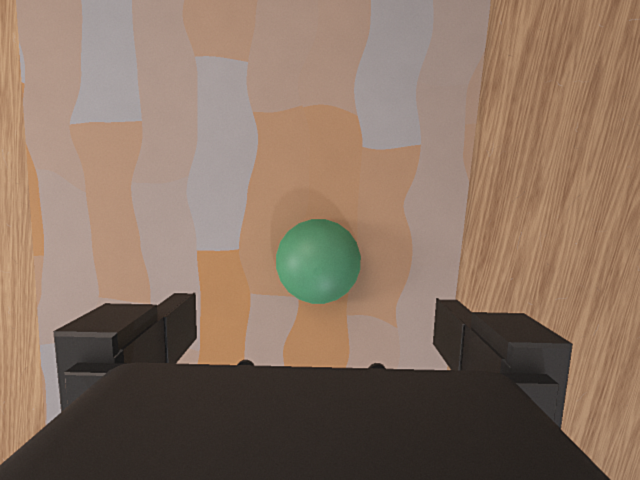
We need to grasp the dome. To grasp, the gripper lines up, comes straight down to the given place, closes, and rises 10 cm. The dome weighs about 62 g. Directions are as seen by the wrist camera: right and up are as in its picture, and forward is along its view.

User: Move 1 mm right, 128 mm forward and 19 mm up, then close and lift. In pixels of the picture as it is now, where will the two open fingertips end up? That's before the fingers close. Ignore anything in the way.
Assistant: [253, 257] and [383, 260]

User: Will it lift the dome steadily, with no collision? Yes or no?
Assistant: No
